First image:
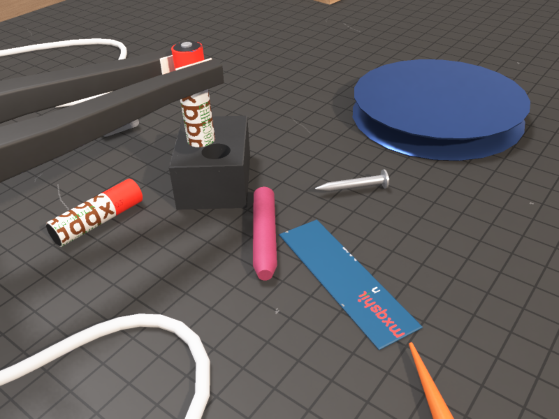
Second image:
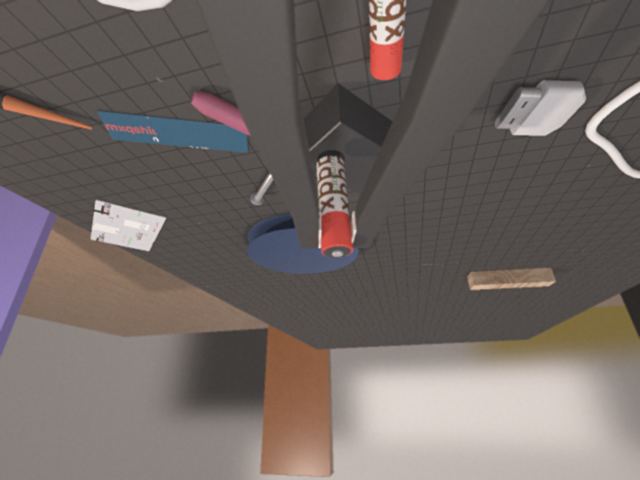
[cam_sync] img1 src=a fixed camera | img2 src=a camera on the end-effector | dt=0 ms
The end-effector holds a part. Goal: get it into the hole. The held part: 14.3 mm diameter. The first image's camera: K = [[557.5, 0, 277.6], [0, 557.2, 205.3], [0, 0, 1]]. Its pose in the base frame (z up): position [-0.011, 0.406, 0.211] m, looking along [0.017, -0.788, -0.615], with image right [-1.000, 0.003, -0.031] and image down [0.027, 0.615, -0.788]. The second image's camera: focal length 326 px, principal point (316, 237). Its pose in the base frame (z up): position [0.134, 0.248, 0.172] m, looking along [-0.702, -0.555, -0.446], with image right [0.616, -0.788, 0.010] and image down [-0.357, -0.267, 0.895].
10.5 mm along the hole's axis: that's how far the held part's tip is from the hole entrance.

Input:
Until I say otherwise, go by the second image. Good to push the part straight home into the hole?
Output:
No. Tilt the part's rear end 2.0° left, pivoting on its tip. Shift the part 0.6 mm right and 8.5 mm away from the camera. Then guide it straight in.
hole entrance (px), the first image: (216, 151)
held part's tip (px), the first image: (201, 140)
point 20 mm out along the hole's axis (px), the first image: (212, 118)
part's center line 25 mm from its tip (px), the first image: (194, 96)
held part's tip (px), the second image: (330, 164)
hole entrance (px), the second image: (331, 159)
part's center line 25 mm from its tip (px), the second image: (333, 205)
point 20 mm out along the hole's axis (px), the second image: (332, 188)
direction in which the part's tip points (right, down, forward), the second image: [-0.05, -0.89, 0.45]
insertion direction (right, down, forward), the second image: [-0.01, -0.89, 0.45]
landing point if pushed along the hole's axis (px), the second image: (329, 148)
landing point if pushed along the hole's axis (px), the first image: (203, 157)
